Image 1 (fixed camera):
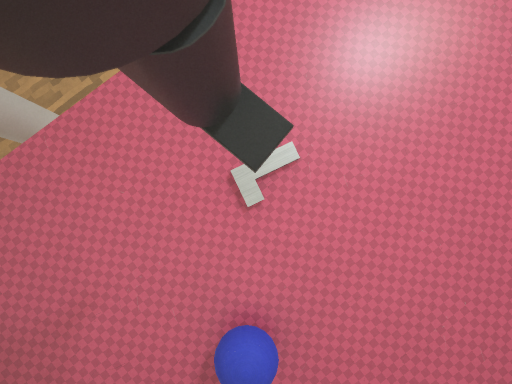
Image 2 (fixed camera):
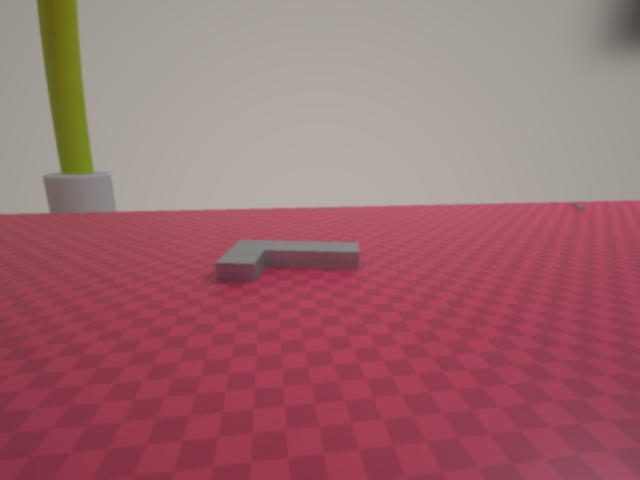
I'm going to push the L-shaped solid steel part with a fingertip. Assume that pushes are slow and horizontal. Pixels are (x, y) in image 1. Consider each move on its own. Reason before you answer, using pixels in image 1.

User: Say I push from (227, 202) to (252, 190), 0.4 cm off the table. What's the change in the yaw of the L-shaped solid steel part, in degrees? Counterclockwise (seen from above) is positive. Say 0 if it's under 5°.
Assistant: Center of mass: (261, 171)
Looking along the push, its line passes 1.4 cm right of the center of mass.
Pushing on the right turns it counterclockwise.
Answer: 14

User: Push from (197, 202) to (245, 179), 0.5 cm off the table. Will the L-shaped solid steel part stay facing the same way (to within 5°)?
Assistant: Center of mass: (261, 171)
The line of the push goes through the center of mass.
That leaves almost no lever to turn it.
Answer: Yes

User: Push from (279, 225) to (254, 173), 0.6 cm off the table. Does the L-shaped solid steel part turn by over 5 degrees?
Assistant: Center of mass: (261, 171)
Looking along the push, its line passes 0.8 cm left of the center of mass.
Pushing on the left turns it clockwise.
Answer: Yes

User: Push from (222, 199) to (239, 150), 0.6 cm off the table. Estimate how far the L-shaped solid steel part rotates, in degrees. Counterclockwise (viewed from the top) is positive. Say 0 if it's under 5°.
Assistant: Center of mass: (261, 171)
Looking along the push, its line passes 3.0 cm left of the center of mass.
Pushing on the left turns it clockwise.
Answer: -31

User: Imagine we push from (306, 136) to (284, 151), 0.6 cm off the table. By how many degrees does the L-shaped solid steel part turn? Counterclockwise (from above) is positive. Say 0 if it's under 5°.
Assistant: Center of mass: (261, 171)
Looking along the push, its line passes 0.4 cm right of the center of mass.
That leaves almost no lever to turn it.
Answer: 0

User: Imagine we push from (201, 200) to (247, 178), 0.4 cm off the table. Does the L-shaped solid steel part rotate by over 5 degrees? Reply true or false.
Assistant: Center of mass: (261, 171)
The line of the push goes through the center of mass.
That leaves almost no lever to turn it.
Answer: false

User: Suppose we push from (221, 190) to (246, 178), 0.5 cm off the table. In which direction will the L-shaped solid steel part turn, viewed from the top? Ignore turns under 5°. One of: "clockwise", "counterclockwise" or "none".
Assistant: Center of mass: (261, 171)
The line of the push goes through the center of mass.
That leaves almost no lever to turn it.
Answer: none
